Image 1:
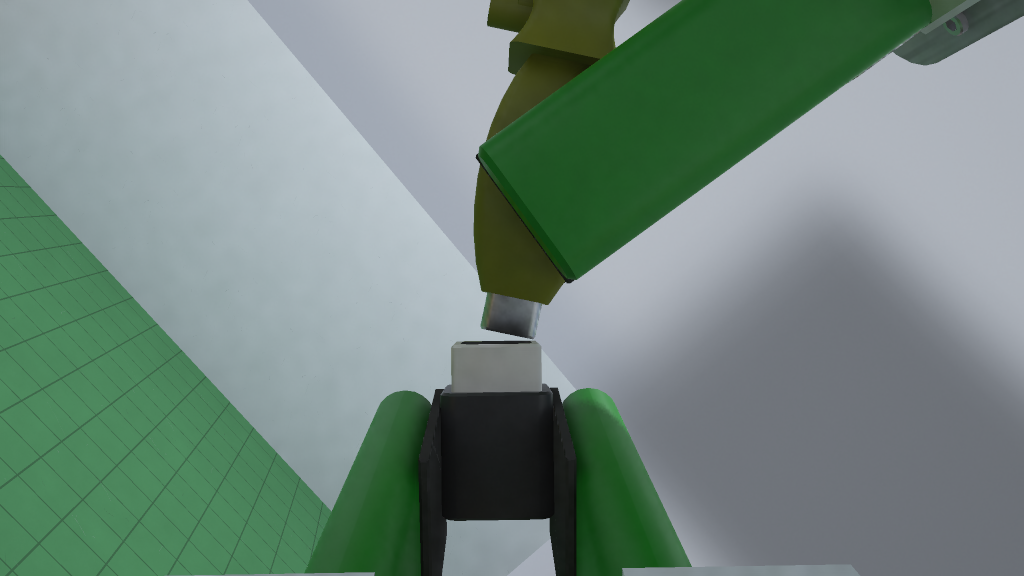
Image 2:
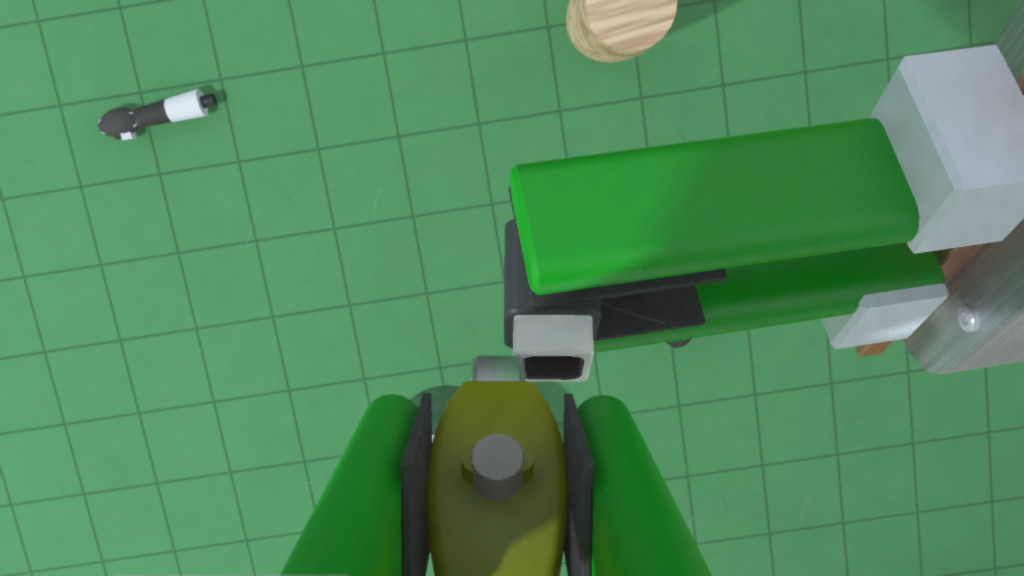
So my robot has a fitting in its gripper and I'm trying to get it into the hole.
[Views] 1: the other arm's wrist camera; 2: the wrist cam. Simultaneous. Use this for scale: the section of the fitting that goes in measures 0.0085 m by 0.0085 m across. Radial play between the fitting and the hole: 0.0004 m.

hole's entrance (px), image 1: (496, 342)
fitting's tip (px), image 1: (507, 333)
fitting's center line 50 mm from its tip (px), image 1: (572, 19)
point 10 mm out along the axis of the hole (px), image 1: (495, 273)
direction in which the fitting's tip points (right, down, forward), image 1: [-0.20, 0.98, -0.02]
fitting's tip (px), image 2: (498, 369)
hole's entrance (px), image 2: (552, 368)
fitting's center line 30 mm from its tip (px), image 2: (497, 547)
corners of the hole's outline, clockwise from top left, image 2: (524, 356), (583, 357), (578, 378), (522, 378)
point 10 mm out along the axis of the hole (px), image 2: (553, 427)
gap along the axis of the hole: 1.0 mm
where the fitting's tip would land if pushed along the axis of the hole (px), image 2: (498, 364)
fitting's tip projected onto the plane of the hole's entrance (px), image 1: (507, 339)
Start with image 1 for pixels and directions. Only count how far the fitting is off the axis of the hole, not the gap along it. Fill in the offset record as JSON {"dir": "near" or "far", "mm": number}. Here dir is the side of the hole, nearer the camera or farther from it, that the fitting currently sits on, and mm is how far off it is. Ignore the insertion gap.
{"dir": "far", "mm": 8.8}
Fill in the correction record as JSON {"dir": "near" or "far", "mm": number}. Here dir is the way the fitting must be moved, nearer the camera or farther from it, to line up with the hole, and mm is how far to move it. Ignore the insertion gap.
{"dir": "near", "mm": 8.8}
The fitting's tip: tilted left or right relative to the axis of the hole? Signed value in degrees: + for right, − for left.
-12.4
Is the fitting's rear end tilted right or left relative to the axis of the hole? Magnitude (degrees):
right, 12.4°
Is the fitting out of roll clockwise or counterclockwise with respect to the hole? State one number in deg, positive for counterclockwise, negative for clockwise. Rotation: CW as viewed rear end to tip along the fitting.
0.0
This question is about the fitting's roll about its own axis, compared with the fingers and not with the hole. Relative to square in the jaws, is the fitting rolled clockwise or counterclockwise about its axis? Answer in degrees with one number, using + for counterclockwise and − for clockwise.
0.0
